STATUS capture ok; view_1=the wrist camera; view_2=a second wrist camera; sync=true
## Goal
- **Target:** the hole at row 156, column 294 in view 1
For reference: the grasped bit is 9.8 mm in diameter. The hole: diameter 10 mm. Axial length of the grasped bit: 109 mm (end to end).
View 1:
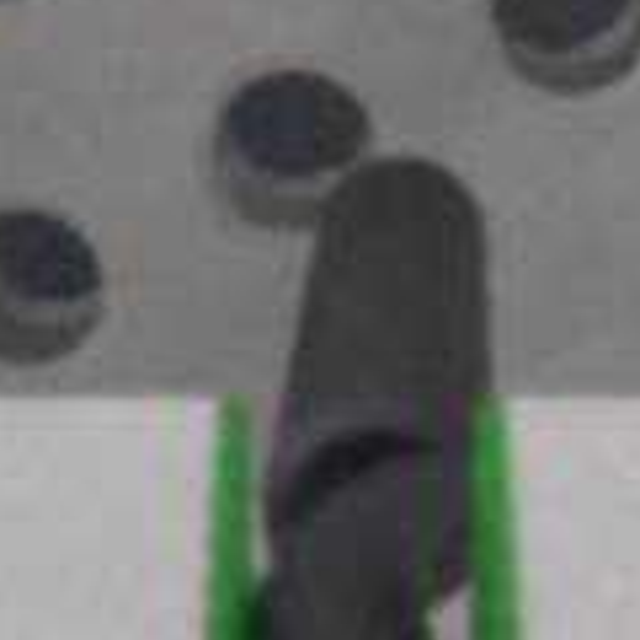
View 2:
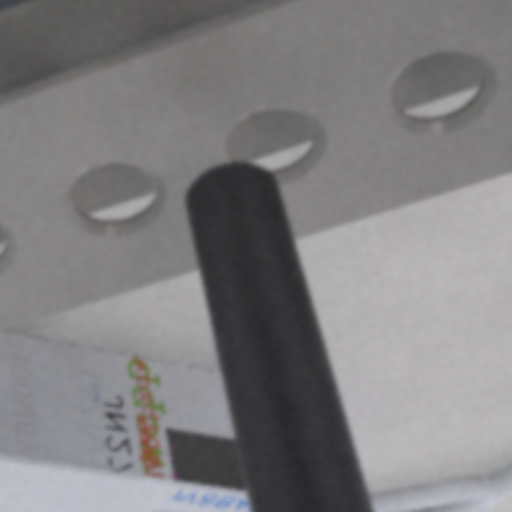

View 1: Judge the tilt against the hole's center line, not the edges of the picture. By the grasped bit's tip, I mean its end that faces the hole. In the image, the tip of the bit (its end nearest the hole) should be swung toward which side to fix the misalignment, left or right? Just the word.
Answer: left
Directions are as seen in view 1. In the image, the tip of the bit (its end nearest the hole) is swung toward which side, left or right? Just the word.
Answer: right
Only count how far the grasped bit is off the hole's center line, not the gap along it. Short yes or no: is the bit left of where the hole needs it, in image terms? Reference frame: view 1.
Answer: No
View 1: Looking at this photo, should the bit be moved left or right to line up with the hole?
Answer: It should be moved left.
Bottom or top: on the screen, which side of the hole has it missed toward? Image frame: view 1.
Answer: bottom
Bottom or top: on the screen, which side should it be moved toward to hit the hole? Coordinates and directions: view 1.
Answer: top
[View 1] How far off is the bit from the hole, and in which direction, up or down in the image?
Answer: 2.6 mm down
